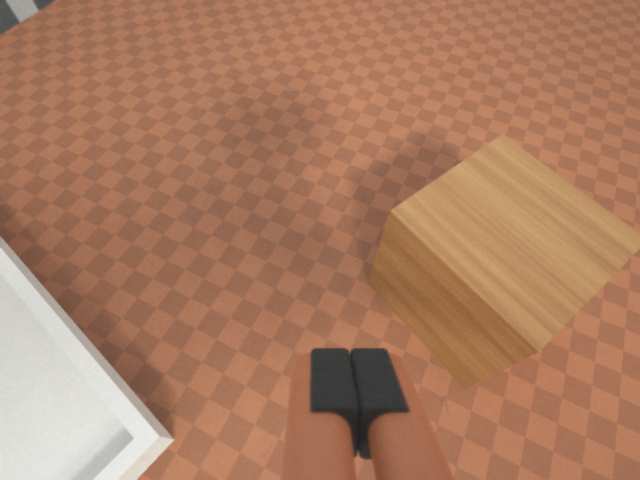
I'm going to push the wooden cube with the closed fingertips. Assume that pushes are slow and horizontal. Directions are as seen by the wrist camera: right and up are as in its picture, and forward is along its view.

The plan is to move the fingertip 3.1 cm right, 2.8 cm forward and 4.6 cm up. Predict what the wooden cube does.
It slides, and turns clockwise by about 30° (seen from above).
